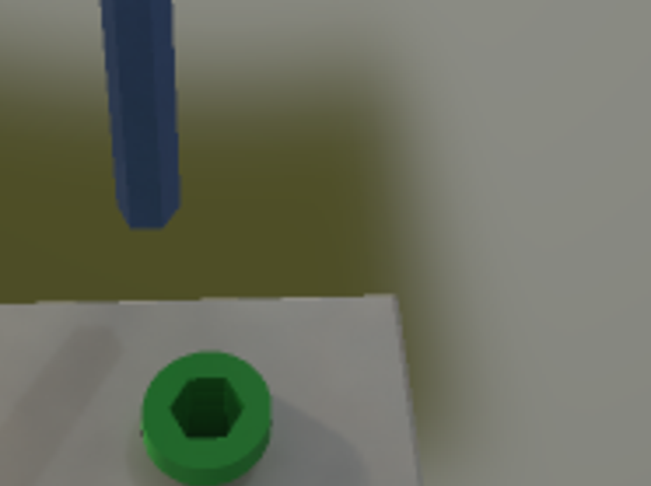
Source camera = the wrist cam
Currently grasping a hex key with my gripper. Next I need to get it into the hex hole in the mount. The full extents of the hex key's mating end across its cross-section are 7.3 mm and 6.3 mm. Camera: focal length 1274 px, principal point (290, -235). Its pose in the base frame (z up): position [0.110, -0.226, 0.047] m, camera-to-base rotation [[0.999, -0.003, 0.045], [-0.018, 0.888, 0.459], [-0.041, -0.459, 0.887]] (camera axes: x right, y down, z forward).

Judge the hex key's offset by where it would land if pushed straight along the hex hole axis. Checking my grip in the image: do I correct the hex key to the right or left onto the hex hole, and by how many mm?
Right, 5.6 mm

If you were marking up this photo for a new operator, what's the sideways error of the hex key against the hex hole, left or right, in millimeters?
Left, 5.6 mm

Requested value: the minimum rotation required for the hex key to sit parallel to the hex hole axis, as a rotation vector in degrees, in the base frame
[-5, 0, 0]

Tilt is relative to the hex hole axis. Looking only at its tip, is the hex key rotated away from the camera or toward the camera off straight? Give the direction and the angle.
Away from the camera, 5°

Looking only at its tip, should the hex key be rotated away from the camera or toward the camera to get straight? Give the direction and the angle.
Toward the camera, 5°

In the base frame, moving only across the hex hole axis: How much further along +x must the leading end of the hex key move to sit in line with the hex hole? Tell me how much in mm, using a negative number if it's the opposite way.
6.9

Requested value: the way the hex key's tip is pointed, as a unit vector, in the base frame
[0.00, 1.00, 0.09]

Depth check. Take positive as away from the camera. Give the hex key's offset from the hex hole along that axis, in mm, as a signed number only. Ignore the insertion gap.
+20.5

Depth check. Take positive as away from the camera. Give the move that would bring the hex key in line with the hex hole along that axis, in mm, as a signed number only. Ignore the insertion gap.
-20.5

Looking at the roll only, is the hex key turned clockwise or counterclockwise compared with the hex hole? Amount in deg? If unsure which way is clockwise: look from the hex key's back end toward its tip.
Clockwise, 2 deg

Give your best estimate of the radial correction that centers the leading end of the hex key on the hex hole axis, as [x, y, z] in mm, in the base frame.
[6.9, 0.0, -20.1]
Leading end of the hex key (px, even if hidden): (148, 207)
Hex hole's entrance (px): (207, 407)
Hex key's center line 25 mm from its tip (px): (139, 51)
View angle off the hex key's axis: 38 deg
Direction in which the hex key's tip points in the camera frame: [-0.02, 0.84, 0.54]
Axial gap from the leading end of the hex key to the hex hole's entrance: 7.5 mm
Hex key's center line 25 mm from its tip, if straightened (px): (141, 36)
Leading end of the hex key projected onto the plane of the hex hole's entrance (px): (150, 254)
